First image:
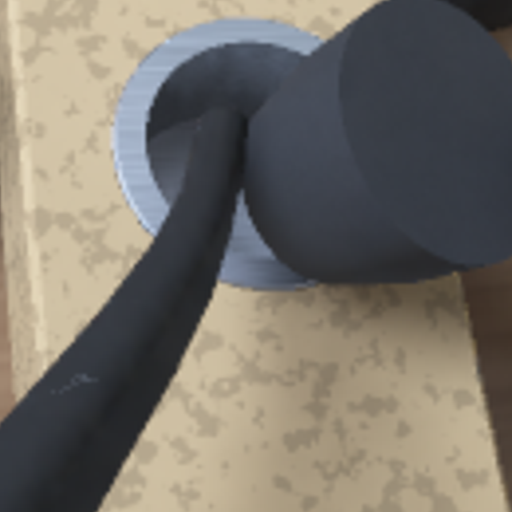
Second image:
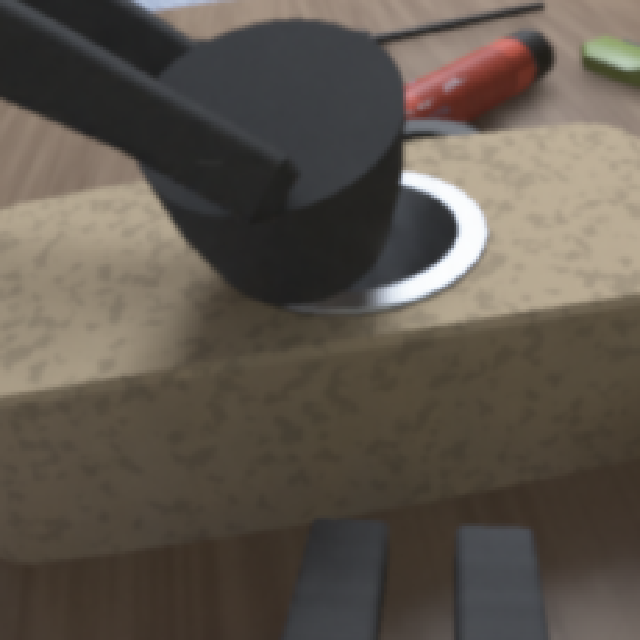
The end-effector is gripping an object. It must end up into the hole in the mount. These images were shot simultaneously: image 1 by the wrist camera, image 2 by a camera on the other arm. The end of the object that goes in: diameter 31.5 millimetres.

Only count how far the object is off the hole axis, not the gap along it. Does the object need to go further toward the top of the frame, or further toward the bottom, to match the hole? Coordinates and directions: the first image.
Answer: Further toward the top

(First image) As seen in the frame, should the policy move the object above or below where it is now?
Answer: Above

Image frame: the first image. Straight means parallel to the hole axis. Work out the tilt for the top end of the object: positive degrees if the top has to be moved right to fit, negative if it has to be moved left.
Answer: -21.6°

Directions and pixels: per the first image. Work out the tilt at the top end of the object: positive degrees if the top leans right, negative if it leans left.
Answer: +21.6°

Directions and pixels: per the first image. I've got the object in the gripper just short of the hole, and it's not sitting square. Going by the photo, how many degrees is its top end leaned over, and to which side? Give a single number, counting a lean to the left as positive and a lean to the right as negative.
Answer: -21.6°

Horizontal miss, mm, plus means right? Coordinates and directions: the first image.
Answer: 6.6 mm
